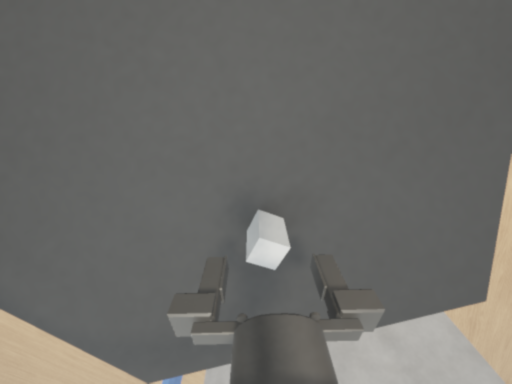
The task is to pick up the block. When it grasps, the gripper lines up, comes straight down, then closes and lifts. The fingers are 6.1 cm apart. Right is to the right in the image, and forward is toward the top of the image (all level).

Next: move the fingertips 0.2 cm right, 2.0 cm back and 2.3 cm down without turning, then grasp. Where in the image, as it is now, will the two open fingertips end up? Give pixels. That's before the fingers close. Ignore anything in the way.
(234, 256) and (302, 255)

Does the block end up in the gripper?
No
